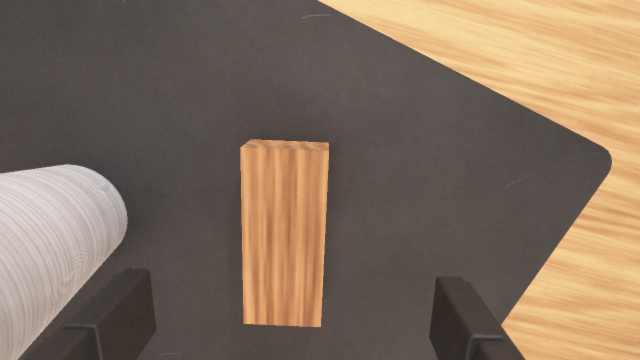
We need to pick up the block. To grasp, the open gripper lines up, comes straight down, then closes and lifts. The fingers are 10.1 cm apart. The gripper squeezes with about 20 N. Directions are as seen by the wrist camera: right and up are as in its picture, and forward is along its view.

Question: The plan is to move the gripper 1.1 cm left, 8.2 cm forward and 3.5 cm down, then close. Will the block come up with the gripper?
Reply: Yes

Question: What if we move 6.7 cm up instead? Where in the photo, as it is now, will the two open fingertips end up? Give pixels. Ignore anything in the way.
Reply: (153, 116) and (432, 123)
